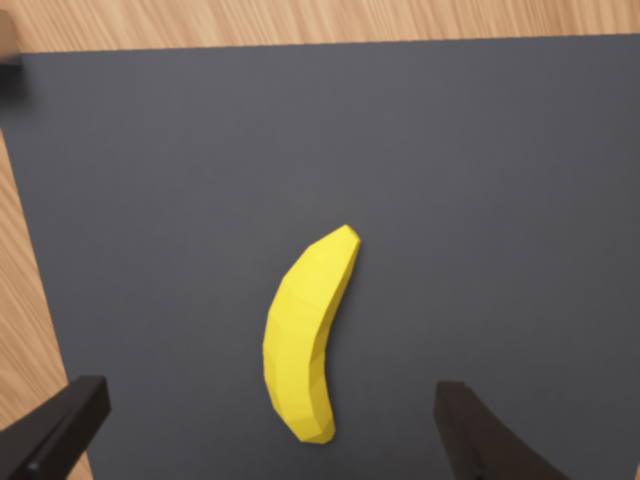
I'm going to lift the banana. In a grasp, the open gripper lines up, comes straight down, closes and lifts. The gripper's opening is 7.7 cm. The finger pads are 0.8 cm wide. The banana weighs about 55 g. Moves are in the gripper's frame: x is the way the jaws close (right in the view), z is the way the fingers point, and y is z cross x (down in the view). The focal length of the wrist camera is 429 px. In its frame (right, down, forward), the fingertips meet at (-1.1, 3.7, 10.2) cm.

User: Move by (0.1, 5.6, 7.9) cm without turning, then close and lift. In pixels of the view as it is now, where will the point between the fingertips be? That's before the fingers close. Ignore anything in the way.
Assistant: (295, 381)

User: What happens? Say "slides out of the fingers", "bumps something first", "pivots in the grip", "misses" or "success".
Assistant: misses

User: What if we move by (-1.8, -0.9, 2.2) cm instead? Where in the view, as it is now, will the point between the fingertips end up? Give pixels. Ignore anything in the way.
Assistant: (217, 314)

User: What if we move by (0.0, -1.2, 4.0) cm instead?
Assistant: (283, 280)

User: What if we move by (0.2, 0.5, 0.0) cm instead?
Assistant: (280, 414)

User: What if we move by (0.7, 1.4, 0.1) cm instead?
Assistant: (300, 439)

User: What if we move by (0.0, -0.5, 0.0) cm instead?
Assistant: (272, 376)

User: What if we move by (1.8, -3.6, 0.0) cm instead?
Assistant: (354, 253)
